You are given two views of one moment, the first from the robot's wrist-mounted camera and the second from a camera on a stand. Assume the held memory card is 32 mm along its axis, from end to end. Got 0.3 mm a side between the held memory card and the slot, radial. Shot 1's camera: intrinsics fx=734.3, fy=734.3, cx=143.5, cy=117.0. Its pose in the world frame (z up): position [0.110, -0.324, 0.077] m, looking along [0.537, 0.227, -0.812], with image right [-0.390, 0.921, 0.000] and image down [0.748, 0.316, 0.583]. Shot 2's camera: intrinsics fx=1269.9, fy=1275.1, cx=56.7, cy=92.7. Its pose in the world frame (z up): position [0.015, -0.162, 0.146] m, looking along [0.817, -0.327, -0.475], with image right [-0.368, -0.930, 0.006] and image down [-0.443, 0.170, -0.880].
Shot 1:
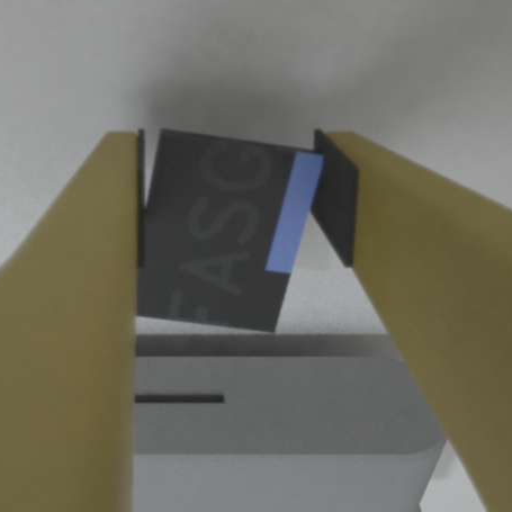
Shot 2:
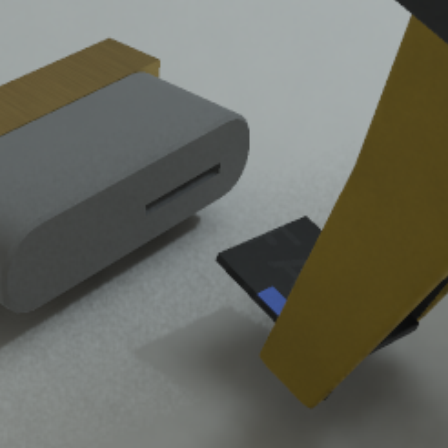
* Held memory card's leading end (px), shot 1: (200, 320)
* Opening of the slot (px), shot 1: (158, 396)
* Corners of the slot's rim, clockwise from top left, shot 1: (92, 390), (224, 390), (225, 403), (91, 403)
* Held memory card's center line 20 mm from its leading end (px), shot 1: (225, 213)
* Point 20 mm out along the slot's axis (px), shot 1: (159, 326)
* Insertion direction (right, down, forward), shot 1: [0.00, 0.81, 0.58]
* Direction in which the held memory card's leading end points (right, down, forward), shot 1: [-0.16, 0.91, 0.38]
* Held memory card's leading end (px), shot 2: (261, 237)
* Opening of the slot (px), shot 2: (183, 188)
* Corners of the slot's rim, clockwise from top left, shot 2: (145, 205), (220, 162), (219, 173), (145, 216)
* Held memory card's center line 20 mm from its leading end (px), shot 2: (330, 305)
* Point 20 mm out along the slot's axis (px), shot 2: (257, 226)
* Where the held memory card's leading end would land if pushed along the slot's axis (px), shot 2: (164, 187)
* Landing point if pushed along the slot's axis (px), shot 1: (194, 412)
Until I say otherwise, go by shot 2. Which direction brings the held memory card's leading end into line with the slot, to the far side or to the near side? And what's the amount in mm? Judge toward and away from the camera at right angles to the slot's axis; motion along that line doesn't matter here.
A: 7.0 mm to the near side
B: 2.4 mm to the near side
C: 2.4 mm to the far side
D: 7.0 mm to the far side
D
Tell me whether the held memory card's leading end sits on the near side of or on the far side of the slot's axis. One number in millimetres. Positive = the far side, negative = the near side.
-7.0
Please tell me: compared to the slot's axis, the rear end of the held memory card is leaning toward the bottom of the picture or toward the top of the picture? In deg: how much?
16 degrees down
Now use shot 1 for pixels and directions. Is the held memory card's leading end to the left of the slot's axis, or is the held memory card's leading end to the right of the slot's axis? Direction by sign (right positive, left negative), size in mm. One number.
6.7
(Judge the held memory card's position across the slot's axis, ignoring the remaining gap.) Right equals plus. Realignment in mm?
-6.7 mm
